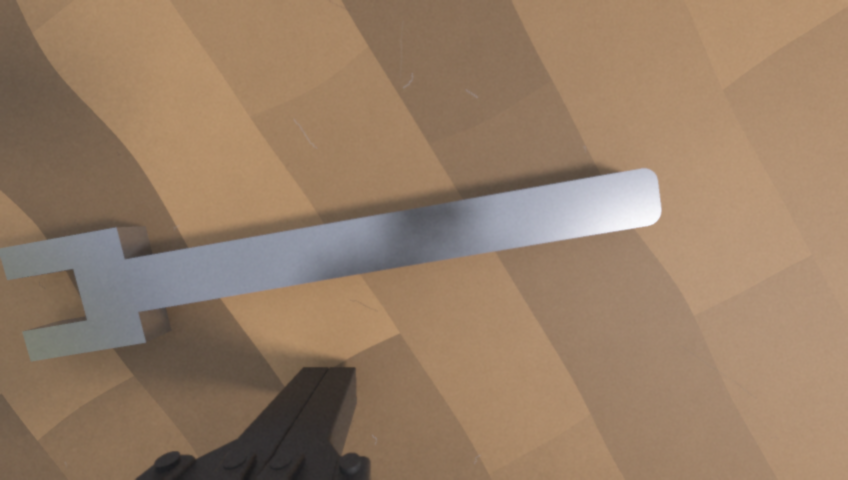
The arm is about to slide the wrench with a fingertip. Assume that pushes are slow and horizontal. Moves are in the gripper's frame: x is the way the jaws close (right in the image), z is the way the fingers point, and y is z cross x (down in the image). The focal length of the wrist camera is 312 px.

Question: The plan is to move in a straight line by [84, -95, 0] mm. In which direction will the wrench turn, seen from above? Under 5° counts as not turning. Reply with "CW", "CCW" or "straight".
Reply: CCW
